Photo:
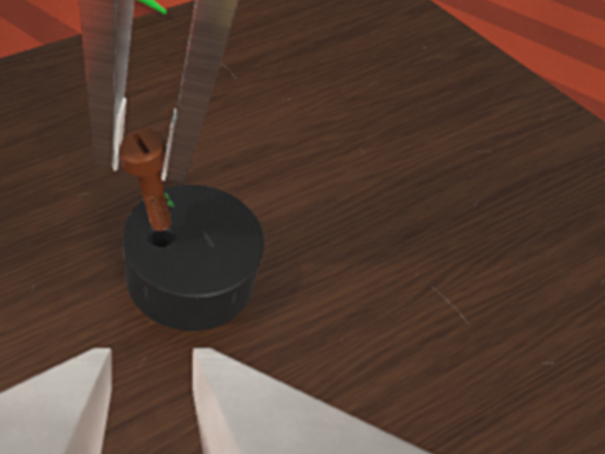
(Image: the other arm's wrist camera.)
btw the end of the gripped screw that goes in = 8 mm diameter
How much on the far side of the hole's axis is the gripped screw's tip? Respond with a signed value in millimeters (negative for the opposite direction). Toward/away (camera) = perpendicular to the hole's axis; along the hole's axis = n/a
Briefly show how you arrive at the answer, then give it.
Tip at (161, 222), hole at (161, 236)
Gap along the axis ≈ 9.2 mm
Pushed straight in, it lands at (161, 238)
Its miss has a component of 1.4 px towards the camera
Scale that way ≈ 2.08 px/mm
Offset = 1.4 / 2.08 = 0.7 mm
Answer: -0.7

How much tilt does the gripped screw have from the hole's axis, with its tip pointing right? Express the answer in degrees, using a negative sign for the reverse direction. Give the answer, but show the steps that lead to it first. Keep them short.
Tip at (161, 222)
30 mm back along its center line: (146, 164)
If it were straight, that would be at (162, 164)
The difference has a component of 16.2 px left
At about 3.07 px/mm, that's 16.2 / 3.07 = 5.3 mm
Its back end leans asin(5.3 / 30) = 10° that way, so its tip points right
Answer: 10
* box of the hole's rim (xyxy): [150, 227, 172, 245]
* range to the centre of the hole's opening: 21.9 cm
